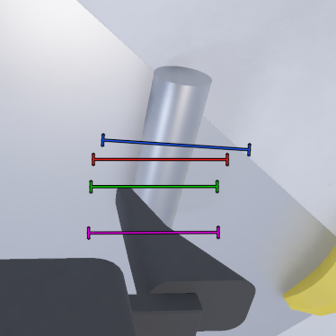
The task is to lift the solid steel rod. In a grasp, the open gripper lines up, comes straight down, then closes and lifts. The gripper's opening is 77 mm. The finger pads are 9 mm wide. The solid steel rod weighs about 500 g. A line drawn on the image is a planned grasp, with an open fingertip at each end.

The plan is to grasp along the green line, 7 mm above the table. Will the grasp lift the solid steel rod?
Yes
